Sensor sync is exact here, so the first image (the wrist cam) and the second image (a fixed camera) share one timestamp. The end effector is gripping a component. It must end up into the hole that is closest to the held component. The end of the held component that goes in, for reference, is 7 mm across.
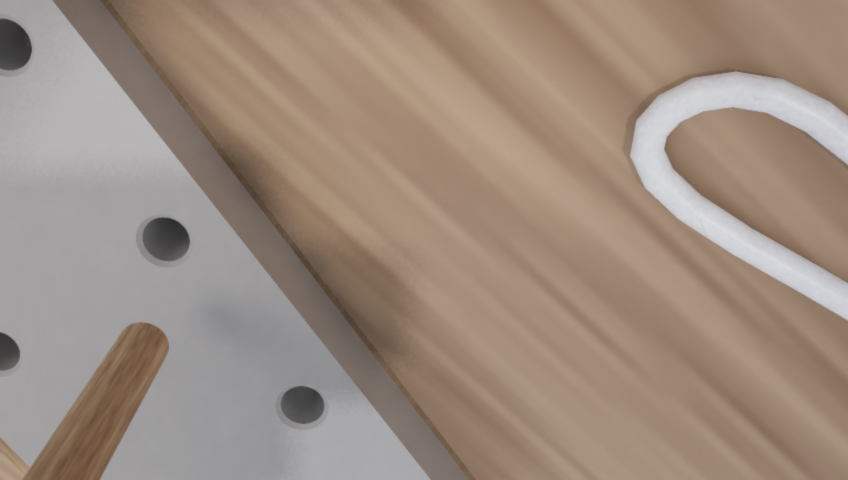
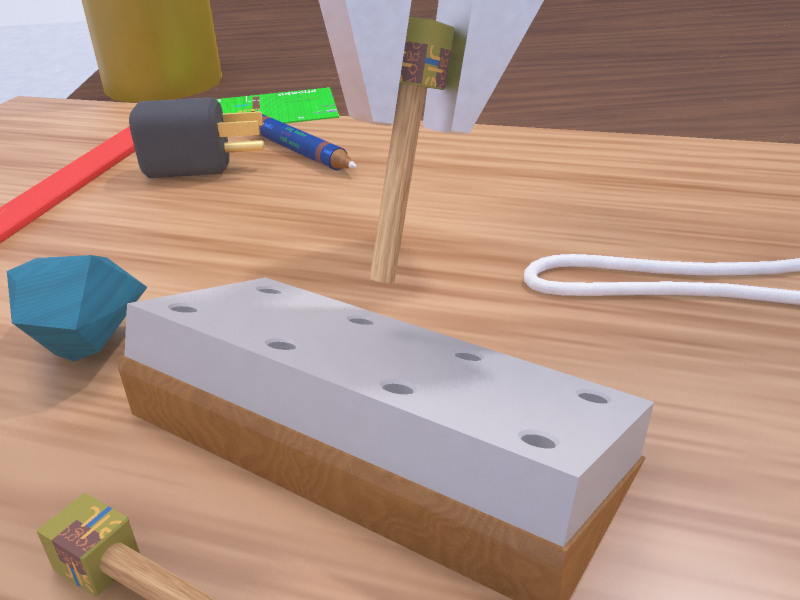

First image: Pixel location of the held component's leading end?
(144, 344)
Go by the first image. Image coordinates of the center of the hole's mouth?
(164, 241)
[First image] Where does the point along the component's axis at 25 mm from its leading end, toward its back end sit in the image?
(80, 449)
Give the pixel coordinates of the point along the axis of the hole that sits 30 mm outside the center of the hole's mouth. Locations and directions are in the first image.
(93, 332)
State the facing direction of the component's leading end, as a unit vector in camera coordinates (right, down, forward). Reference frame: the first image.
[-0.01, -0.36, 0.93]
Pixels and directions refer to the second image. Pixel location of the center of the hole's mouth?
(361, 319)
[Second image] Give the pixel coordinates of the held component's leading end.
(382, 279)
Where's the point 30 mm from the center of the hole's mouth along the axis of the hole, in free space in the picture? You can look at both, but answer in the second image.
(375, 218)
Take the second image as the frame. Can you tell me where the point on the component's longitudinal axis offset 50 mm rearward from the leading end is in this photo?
(411, 93)
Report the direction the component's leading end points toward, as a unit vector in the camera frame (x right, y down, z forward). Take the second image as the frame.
[-0.16, 0.96, 0.25]
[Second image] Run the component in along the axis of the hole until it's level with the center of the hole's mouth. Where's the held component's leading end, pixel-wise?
(375, 330)
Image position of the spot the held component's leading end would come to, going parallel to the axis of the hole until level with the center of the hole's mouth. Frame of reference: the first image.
(173, 298)
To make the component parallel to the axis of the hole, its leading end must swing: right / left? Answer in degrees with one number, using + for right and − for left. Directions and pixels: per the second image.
0.9
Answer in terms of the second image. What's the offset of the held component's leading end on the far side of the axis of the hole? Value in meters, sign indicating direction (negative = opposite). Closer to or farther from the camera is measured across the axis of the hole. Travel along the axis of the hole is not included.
-0.0087
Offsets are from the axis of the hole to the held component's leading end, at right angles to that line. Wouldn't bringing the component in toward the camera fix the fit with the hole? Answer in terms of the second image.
No
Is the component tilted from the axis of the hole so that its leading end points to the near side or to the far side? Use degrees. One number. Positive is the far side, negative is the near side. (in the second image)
-0.5
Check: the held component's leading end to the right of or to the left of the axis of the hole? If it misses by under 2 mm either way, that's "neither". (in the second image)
right
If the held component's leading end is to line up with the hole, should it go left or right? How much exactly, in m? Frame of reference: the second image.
left, 0.0042 m
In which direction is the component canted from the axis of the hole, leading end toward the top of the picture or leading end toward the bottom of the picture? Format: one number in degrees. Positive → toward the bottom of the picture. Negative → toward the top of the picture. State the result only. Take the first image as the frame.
0.1
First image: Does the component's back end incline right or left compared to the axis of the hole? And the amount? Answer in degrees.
right, 1.1 degrees
